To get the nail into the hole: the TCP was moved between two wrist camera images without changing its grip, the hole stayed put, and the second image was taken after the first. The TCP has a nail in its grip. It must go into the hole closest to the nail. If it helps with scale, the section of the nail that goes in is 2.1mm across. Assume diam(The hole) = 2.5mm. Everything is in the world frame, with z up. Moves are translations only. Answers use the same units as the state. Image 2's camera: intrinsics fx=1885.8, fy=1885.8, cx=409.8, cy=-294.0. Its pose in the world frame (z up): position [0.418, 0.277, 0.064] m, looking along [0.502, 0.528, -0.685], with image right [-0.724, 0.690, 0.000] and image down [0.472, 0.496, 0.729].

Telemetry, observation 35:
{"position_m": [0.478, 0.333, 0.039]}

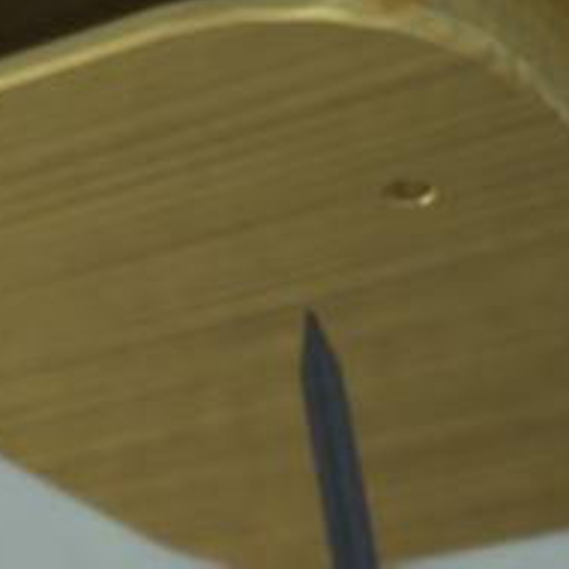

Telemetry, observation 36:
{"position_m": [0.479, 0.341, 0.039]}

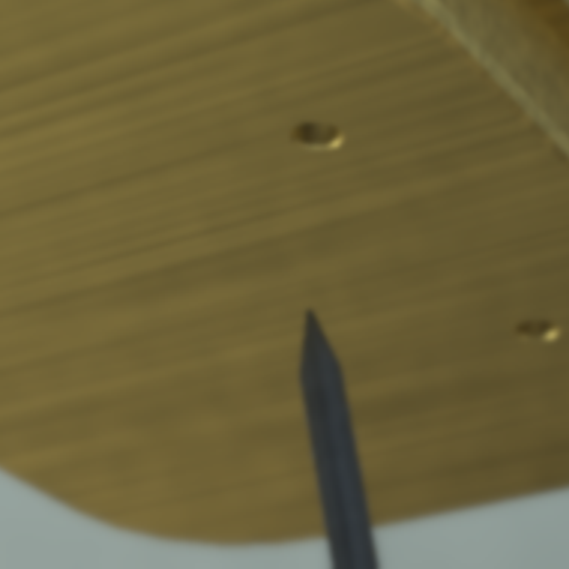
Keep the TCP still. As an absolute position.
[0.479, 0.341, 0.039]
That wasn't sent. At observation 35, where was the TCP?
[0.478, 0.333, 0.039]
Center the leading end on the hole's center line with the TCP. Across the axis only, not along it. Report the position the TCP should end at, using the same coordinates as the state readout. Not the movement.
[0.480, 0.342, 0.039]
